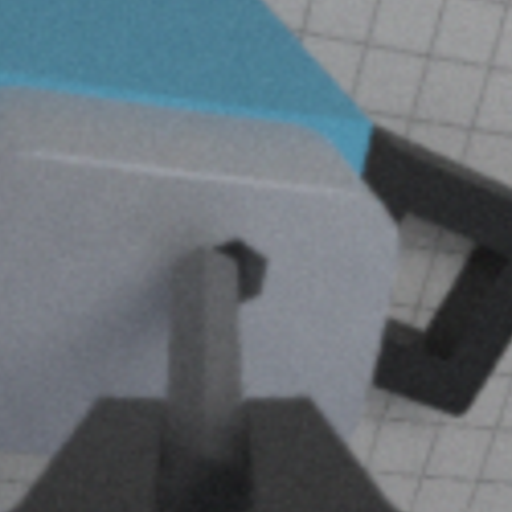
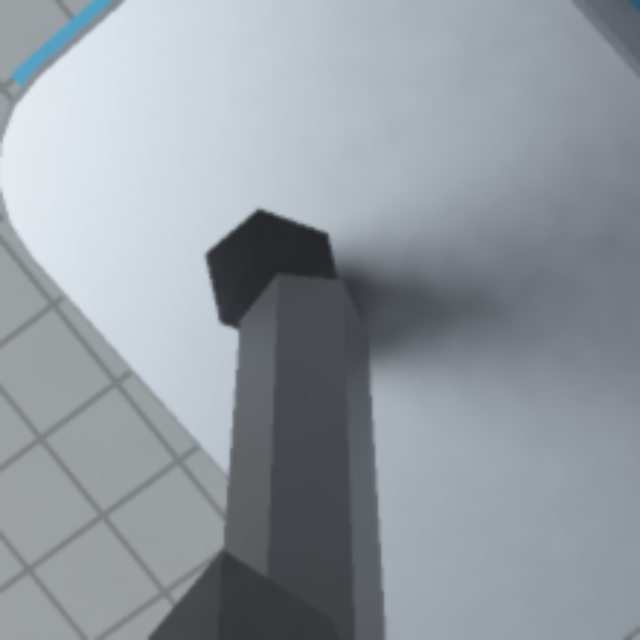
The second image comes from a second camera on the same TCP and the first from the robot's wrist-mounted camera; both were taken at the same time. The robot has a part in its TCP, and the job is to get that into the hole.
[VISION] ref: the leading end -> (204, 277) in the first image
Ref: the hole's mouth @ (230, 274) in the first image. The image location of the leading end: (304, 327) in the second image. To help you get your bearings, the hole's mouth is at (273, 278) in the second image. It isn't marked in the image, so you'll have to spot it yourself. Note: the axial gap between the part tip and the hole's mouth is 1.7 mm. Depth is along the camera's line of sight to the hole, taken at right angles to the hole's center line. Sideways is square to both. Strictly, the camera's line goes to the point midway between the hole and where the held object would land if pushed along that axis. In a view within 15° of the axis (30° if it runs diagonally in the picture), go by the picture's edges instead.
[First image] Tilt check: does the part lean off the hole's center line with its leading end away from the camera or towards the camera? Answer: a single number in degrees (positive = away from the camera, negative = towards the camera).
6
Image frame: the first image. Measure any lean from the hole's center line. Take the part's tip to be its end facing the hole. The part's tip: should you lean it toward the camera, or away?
toward
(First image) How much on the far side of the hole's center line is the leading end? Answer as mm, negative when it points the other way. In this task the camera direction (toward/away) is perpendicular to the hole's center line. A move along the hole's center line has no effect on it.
-2
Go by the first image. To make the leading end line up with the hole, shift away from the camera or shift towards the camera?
away
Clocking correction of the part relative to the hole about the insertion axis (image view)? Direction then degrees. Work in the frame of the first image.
CW 11 deg
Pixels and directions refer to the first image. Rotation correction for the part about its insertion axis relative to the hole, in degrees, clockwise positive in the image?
+11
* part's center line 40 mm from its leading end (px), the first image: (204, 442)
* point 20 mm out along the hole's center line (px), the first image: (269, 352)
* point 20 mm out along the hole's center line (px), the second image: (220, 398)
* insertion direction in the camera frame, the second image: [0.13, -0.14, 0.98]
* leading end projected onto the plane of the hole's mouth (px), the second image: (307, 318)
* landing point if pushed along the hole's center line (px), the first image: (201, 271)
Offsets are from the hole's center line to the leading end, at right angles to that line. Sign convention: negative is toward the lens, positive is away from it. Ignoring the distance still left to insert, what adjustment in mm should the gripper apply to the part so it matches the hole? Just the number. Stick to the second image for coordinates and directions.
-2
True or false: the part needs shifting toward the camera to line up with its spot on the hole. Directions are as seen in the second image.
True
